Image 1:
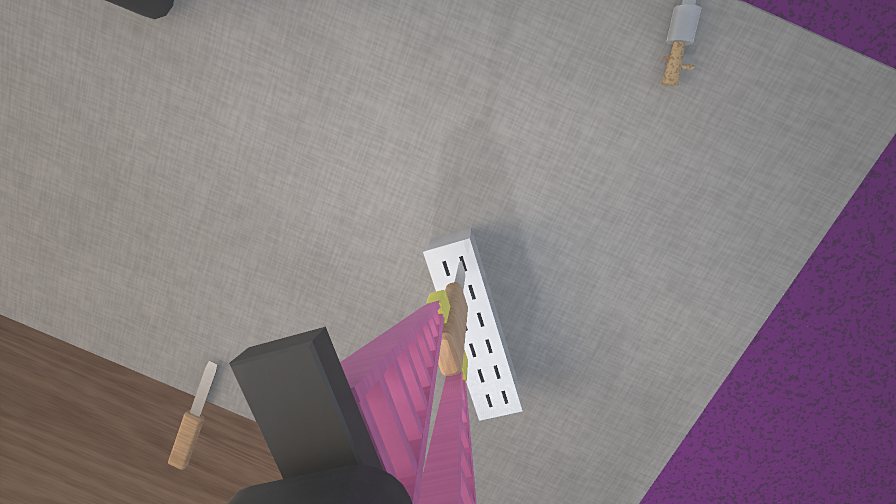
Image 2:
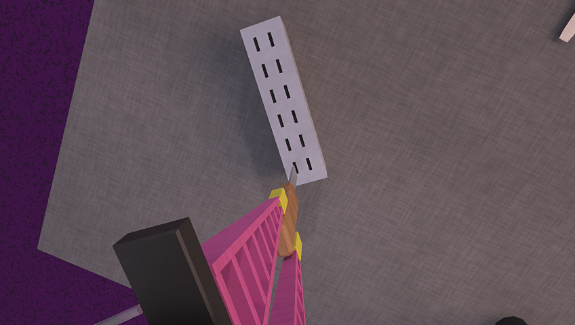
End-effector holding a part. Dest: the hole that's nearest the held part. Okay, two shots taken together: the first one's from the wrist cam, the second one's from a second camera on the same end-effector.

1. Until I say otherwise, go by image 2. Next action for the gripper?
It's lined up and straight, so push it straight in.
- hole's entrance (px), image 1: (463, 263)
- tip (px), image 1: (462, 266)
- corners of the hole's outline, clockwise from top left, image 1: (458, 256), (462, 255), (467, 270), (463, 271)
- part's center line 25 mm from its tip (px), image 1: (460, 276)
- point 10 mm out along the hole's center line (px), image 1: (462, 267)
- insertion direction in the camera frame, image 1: [0.08, -0.23, 0.97]
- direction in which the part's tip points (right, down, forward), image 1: [0.08, -0.23, 0.97]
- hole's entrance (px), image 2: (295, 167)
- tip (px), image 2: (295, 169)
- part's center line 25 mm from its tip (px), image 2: (293, 177)
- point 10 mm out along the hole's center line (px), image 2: (294, 170)
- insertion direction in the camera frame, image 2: [0.08, -0.23, 0.97]
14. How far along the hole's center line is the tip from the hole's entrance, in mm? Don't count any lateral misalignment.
Hard to tell from this far: about 0 to 19 mm. A closer look would help.
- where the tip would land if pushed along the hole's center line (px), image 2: (295, 167)
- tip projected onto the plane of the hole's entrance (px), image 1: (463, 263)
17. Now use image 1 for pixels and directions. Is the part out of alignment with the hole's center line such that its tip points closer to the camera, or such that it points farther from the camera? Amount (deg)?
0.0 degrees
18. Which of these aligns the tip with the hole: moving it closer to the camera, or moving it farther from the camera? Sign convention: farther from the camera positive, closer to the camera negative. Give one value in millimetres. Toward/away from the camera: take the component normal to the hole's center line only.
0.0
